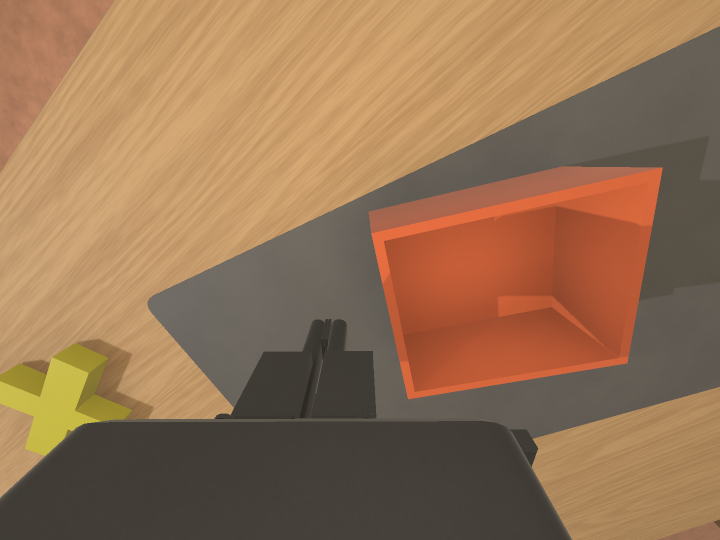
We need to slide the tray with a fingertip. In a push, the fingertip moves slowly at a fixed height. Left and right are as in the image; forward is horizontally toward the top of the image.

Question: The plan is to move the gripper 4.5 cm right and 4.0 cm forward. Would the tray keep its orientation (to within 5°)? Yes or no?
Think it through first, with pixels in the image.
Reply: The push goes from [329, 331] to [432, 250].
In the image, it goes mostly right.
The center of mass is at [481, 276]. Projected to the push's height, it's at [502, 295].
The push's line passes above the center of mass.
Pushing right, above the center of mass, turns it clockwise.
Answer: No

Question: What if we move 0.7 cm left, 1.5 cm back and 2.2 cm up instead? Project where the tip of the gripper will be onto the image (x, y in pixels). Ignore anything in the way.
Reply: [307, 390]
